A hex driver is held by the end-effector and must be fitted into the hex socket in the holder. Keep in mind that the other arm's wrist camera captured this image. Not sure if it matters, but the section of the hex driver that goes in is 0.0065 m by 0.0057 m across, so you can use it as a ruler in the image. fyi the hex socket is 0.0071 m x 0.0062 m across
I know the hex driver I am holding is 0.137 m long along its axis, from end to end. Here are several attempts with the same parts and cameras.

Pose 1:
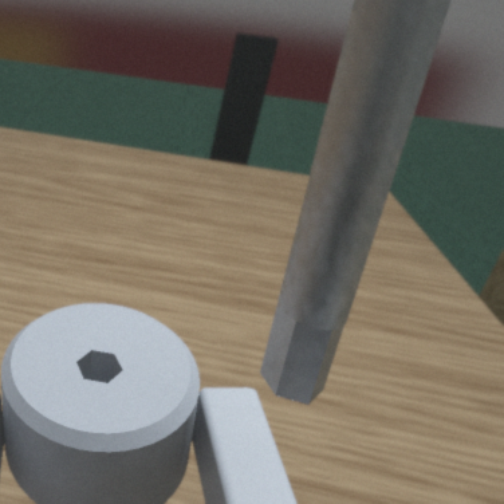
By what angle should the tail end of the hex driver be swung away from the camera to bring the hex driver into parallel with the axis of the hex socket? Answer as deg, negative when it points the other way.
-1
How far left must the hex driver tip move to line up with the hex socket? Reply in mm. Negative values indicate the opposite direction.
23.5
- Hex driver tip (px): (290, 383)
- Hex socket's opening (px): (99, 366)

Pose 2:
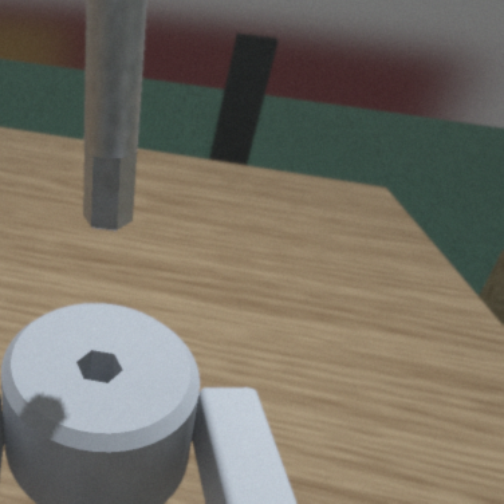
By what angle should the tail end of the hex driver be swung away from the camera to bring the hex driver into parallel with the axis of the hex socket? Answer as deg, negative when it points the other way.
0
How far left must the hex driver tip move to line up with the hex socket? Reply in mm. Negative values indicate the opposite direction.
0.1
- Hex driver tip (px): (107, 220)
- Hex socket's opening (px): (99, 366)

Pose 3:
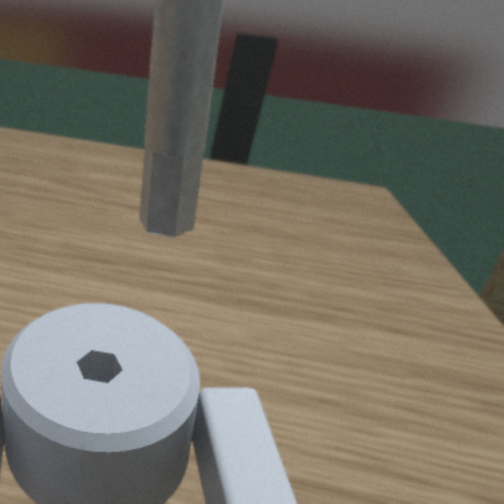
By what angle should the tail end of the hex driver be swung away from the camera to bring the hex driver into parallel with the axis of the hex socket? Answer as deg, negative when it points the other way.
0
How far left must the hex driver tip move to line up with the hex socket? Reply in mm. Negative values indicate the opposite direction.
7.3
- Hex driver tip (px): (165, 226)
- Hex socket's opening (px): (99, 366)

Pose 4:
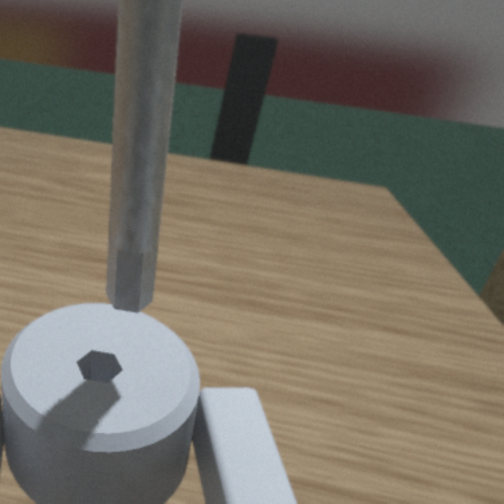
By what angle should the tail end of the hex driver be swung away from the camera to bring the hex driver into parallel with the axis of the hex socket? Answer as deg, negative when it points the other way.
4
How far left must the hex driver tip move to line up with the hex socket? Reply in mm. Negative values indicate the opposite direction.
3.6
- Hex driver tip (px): (128, 299)
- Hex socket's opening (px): (99, 366)

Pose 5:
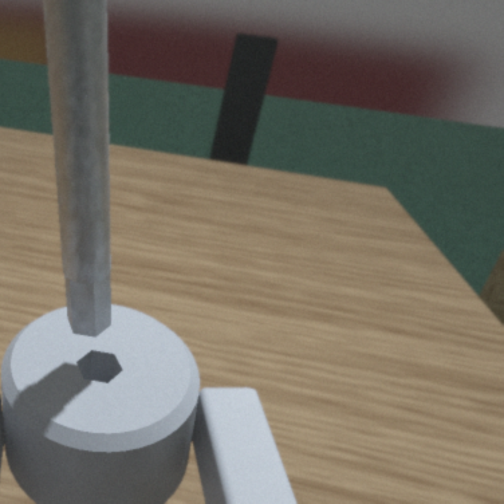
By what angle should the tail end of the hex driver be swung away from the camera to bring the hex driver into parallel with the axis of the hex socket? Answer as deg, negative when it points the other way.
5
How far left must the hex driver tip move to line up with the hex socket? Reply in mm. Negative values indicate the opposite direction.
-1.8
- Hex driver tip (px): (89, 323)
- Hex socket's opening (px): (99, 366)

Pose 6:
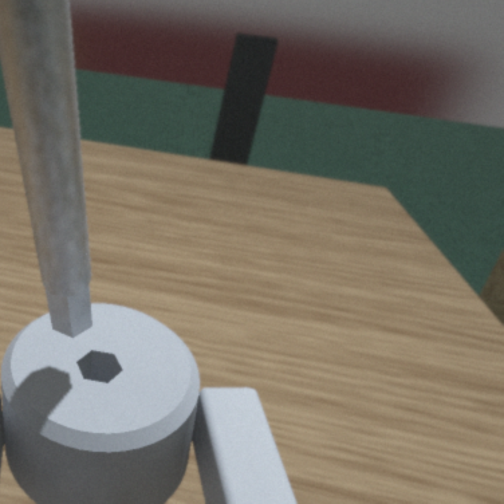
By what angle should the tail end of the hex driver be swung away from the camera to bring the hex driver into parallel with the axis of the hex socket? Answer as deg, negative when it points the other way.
18
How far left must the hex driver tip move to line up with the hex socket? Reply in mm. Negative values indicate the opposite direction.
-4.2
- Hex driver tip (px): (72, 319)
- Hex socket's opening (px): (99, 366)

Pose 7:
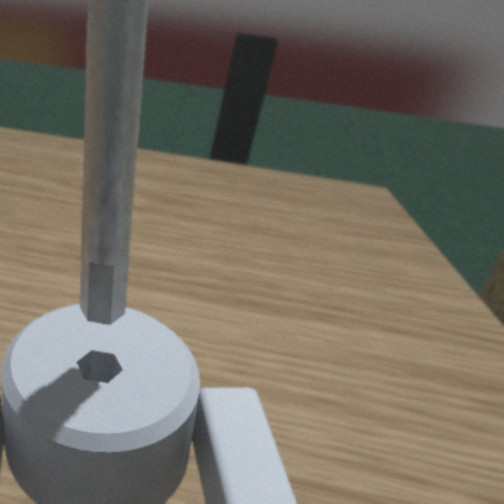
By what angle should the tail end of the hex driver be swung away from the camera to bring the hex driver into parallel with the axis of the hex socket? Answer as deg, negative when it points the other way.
0
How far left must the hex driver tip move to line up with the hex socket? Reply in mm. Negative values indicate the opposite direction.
0.0
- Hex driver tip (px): (102, 312)
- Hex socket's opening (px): (99, 366)
